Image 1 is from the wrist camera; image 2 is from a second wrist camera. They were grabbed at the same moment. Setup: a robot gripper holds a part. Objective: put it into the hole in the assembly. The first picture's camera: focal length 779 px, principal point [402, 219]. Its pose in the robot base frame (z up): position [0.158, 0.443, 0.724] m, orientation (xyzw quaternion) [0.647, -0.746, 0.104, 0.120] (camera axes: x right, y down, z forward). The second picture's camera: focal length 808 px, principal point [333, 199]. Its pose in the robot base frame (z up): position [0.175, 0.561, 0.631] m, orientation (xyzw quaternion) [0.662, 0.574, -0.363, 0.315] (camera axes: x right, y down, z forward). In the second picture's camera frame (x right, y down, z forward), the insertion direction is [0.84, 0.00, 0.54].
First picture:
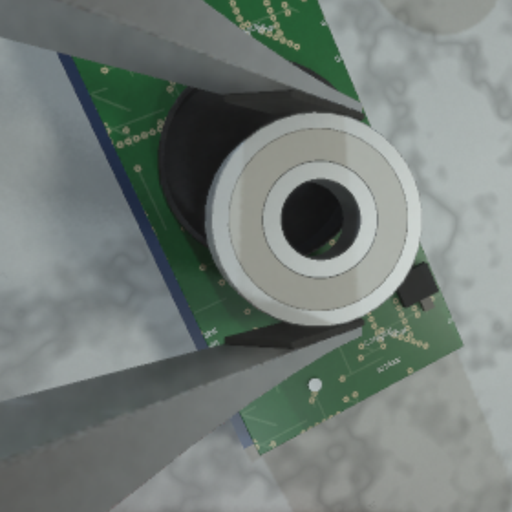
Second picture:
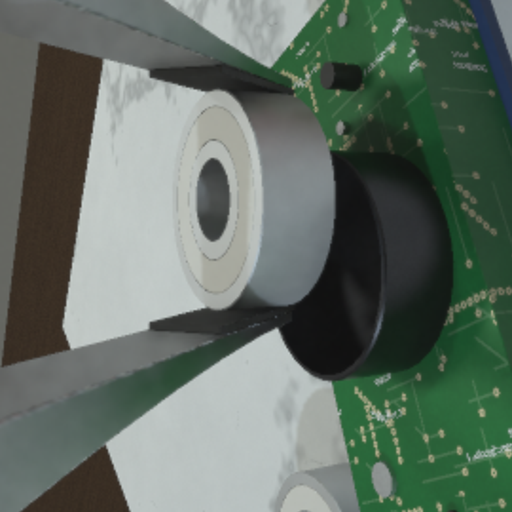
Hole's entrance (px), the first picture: [266, 160]
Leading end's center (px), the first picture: [306, 219]
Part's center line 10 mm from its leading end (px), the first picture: [315, 219]
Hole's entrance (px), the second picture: [318, 265]
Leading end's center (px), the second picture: [278, 199]
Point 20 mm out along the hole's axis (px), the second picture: [232, 269]
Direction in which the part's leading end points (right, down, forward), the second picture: [0.84, 0.00, 0.54]
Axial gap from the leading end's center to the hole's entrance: 0.0049 m
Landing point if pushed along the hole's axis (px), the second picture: [298, 199]
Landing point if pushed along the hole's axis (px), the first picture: [302, 219]

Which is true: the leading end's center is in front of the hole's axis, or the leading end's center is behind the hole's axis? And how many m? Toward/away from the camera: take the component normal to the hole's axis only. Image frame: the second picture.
0.0078 m behind

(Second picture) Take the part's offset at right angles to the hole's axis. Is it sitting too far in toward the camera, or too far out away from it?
Too far out away from it

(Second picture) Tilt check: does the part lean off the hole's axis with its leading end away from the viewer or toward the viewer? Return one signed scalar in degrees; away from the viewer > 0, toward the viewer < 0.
0

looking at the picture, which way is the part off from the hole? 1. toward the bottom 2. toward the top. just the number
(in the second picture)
2

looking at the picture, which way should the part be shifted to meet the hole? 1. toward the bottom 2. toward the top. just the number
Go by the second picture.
1
